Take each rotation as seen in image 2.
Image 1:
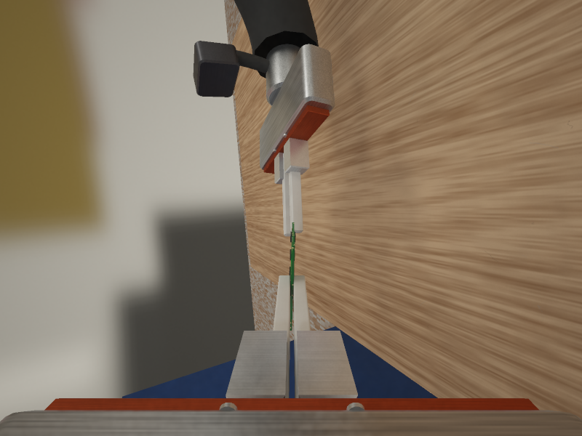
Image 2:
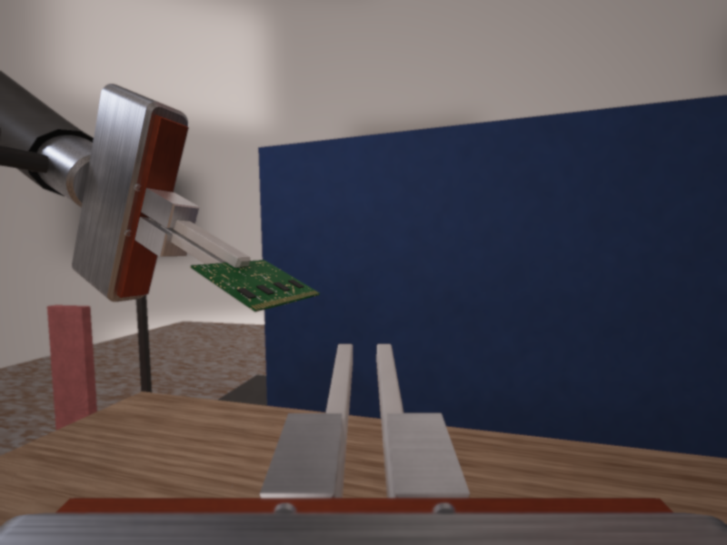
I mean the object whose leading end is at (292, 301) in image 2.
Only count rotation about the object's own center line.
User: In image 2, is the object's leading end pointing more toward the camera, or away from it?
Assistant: Toward
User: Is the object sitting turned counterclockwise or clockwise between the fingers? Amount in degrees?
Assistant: 2° counterclockwise
